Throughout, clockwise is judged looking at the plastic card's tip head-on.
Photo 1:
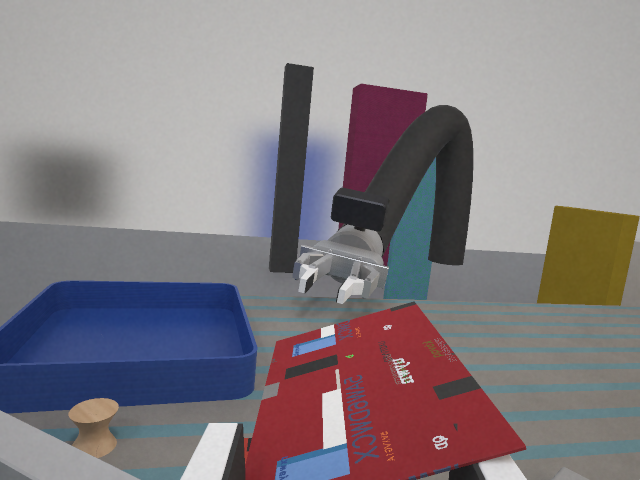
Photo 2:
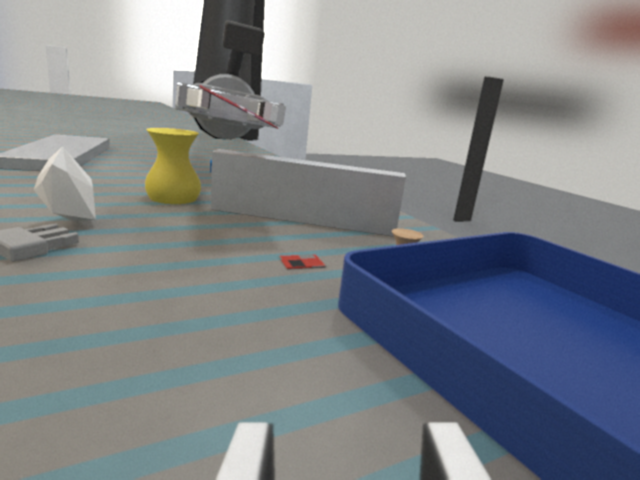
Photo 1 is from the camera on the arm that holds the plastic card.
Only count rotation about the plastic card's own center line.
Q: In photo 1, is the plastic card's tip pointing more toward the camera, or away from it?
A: away
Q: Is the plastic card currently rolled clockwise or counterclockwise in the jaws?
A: clockwise
